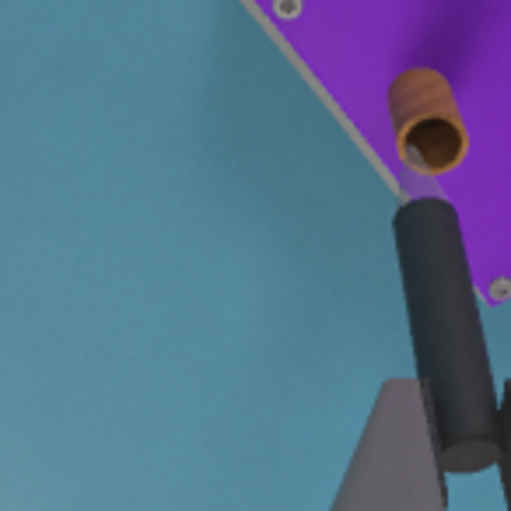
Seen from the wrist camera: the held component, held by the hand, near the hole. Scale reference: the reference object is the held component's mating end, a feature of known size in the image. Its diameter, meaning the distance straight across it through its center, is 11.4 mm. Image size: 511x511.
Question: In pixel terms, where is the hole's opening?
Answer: (433, 143)
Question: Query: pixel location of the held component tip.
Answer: (410, 149)
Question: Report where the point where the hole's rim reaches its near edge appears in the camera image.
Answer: (426, 118)
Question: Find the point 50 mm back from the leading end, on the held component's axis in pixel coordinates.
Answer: (449, 347)
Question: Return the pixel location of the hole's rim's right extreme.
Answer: (461, 136)
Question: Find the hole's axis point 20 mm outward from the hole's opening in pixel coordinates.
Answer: (446, 191)
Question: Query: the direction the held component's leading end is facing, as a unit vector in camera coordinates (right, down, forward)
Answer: [-0.05, -0.84, 0.53]
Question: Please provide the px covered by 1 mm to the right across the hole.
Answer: 4.9
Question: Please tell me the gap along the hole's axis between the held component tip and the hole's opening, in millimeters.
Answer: 0.5 mm
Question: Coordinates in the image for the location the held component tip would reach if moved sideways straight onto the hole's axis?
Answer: (433, 144)
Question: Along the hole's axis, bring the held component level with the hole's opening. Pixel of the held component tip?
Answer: (410, 148)
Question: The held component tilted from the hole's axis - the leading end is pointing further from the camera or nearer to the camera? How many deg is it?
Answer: Nearer, 16 degrees
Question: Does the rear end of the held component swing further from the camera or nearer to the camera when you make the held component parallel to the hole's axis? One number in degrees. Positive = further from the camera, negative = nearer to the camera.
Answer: -16
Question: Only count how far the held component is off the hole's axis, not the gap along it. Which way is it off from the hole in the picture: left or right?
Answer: Left
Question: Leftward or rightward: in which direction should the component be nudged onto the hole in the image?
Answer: Rightward
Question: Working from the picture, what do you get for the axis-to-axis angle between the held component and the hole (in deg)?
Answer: 16 degrees
